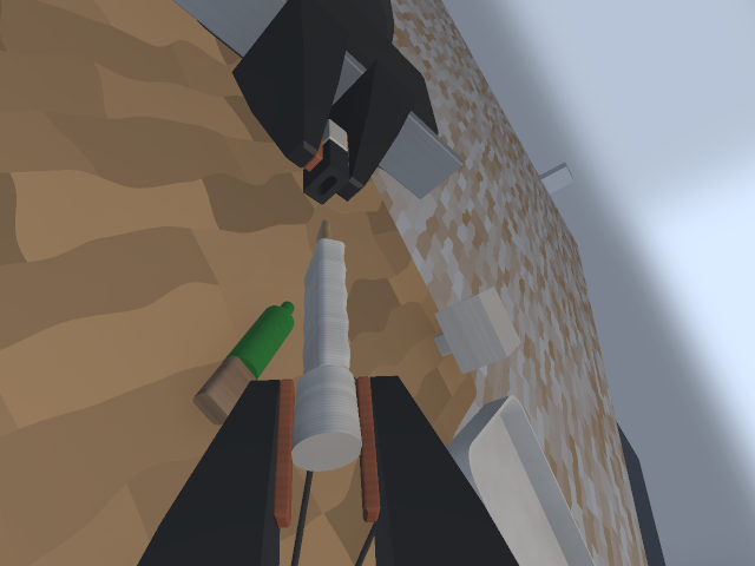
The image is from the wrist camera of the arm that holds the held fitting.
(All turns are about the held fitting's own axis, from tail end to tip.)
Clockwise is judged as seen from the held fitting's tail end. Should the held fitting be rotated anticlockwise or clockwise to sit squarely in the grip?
anticlockwise
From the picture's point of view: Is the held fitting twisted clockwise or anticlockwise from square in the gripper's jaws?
clockwise
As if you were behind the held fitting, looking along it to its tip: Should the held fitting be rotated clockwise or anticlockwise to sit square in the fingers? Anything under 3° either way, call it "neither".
anticlockwise
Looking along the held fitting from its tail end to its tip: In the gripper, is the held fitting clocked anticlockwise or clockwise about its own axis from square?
clockwise
